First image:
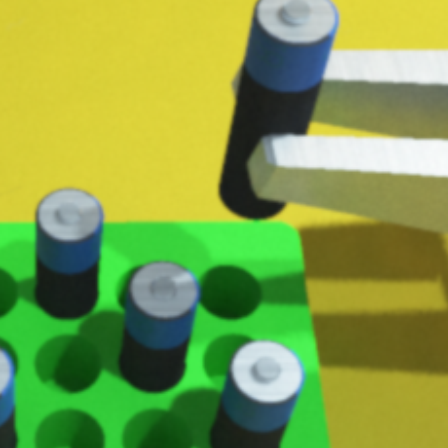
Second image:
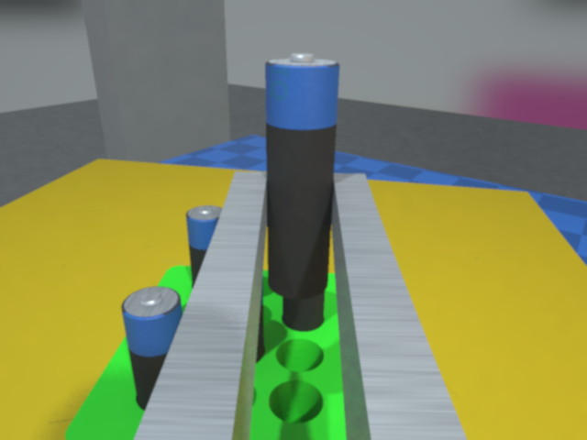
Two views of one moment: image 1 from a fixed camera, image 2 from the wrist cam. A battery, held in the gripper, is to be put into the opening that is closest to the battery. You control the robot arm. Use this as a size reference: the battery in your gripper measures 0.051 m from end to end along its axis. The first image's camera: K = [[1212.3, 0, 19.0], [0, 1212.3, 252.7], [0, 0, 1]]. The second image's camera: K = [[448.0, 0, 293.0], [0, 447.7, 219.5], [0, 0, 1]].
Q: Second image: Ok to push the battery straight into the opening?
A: Yes. It's lined up and straight, so slide it straight in.
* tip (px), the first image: (253, 193)
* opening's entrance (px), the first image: (228, 292)
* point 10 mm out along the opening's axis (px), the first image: (234, 267)
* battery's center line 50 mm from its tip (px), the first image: (296, 14)
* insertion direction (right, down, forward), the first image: [0.02, 0.56, 0.83]
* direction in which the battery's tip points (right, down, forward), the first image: [0.02, 0.56, 0.83]
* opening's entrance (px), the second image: (296, 400)
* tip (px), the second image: (297, 283)
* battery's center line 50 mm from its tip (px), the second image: (302, 61)
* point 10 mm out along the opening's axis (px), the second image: (296, 372)
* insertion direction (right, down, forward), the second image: [-0.02, 0.91, 0.42]
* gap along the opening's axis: 38 mm
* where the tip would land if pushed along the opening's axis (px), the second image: (295, 400)
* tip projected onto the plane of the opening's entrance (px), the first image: (229, 292)
